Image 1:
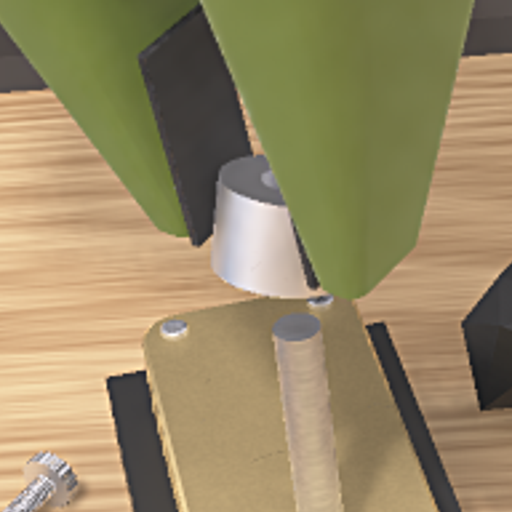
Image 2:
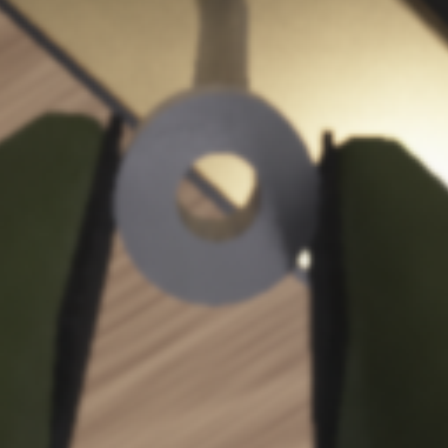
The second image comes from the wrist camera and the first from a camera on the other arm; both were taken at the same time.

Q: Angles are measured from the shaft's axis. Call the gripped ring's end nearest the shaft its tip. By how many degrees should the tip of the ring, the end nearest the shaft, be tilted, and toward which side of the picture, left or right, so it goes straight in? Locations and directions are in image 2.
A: 3° to the right
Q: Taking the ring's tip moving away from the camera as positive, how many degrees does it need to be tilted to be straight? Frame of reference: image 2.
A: -16°
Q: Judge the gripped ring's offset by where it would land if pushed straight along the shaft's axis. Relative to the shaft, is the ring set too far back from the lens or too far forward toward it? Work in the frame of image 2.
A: Too far back from the lens, 1.5 mm.
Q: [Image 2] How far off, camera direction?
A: 1.5 mm too far from the camera.
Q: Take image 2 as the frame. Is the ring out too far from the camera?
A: Yes
